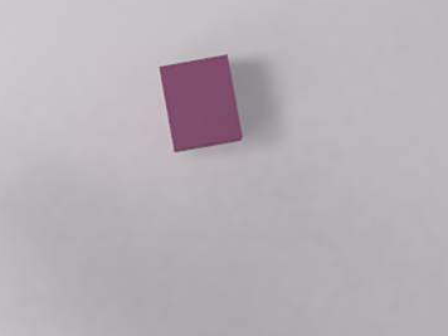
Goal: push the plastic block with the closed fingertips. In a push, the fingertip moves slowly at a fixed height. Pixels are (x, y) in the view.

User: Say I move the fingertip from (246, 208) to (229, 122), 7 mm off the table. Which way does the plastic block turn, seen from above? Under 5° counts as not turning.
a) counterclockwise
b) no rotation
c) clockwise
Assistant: a
